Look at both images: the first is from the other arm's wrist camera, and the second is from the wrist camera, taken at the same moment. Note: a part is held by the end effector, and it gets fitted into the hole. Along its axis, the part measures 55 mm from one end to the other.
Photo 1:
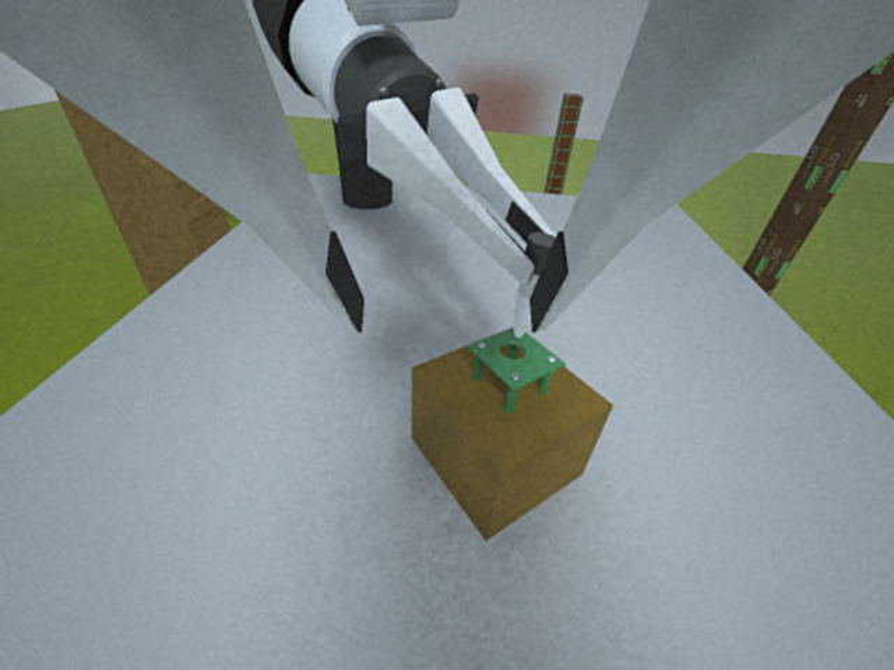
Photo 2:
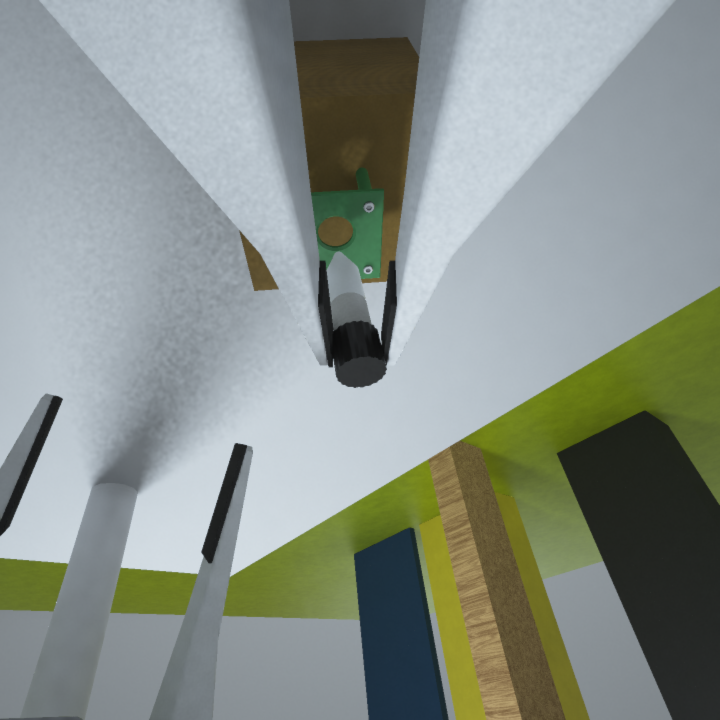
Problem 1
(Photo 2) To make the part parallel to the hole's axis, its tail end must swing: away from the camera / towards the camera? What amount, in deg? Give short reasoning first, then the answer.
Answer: If it were straight, the part would be seen about 36° from end-on
It's seen about 39° from end-on
Its tail end leans 39 - 36 = 3° away from the camera, so its tip points towards the camera
=> 3° towards
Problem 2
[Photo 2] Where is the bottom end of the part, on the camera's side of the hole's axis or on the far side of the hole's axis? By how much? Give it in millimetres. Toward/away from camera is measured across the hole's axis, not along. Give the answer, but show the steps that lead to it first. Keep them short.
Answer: Photo 2: tip at [338, 254], hole at [335, 233]
Photo 1: tip at [517, 336], hole at [512, 349]
Let g be the gap along the axis, d the offset away from photo 2's camera, and s the offset to the right in photo 2
s ≈ 0.0 mm
In photo 2 it looks 7.5 mm out along the axis: 0.55 g + 0.83 d = 7.5
In photo 1 it looks 7.8 mm out along the axis: 0.78 g - 0.39 d + 0.49 s = 7.8
Solving: g = 10.9 mm, d = 1.8 mm
=> 1.8 mm to the far side
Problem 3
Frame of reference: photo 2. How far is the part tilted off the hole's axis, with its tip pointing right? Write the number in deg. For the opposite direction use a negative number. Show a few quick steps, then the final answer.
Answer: Tip at [338, 254]
50 mm back along its center line: [358, 359]
If it were straight, that would be at [350, 356]
The difference has a component of 8.1 px right
At about 3.32 px/mm, that's 8.1 / 3.32 = 2.4 mm
Its tail end leans asin(2.4 / 50) = 3° that way, so its tip points left
=> -3
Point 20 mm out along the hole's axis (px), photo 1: [518, 320]
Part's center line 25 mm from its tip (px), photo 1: [529, 296]
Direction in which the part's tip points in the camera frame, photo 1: [-0.12, 0.78, 0.61]
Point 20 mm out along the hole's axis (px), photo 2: [339, 266]
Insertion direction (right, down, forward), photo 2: [-0.10, -0.77, 0.63]
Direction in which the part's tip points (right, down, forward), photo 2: [-0.15, -0.79, 0.59]
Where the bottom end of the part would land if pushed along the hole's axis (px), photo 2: [336, 237]
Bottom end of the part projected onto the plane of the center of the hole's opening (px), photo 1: [514, 351]
